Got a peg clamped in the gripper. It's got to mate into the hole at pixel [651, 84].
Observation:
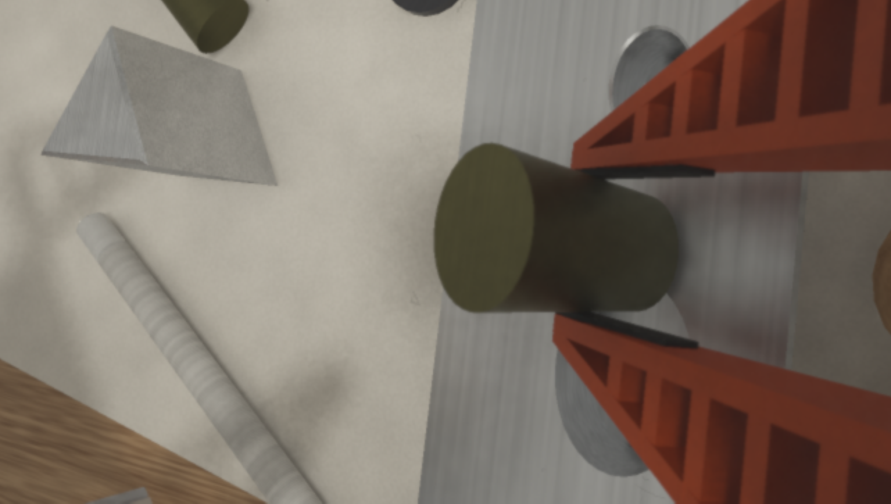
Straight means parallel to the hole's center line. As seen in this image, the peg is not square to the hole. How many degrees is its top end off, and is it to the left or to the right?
7 degrees, to the left
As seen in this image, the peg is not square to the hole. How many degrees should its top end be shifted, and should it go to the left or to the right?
7 degrees, to the right
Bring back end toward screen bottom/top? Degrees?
Toward screen bottom, 2°
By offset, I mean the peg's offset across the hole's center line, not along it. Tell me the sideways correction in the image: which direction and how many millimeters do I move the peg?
Right, 2.0 mm
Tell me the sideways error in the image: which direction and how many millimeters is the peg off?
Left, 2.0 mm
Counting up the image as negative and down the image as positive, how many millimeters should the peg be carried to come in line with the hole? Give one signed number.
-27.4 mm
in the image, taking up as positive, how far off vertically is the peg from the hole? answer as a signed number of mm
-27.4 mm
